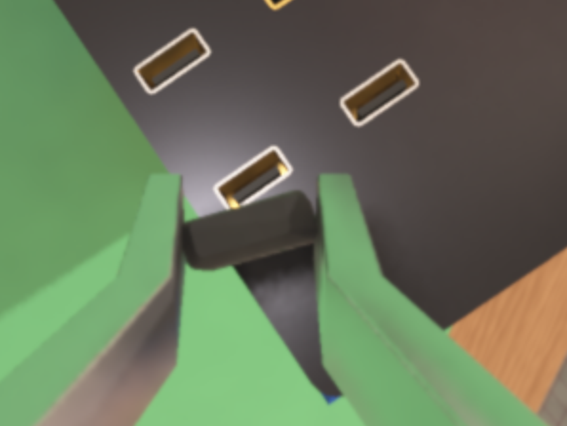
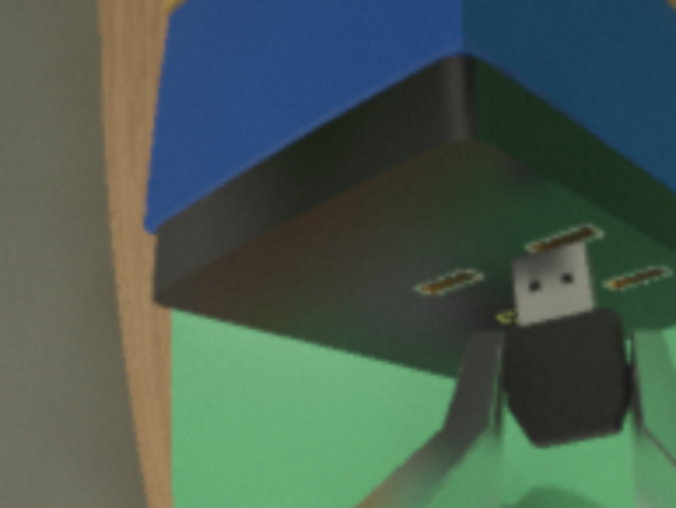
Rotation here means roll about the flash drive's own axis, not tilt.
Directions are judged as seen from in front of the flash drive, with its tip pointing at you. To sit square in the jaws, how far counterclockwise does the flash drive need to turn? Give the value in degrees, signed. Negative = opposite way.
15
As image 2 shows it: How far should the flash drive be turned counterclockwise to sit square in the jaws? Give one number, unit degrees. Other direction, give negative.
-15
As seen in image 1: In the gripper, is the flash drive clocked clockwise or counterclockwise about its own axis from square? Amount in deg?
15° counterclockwise
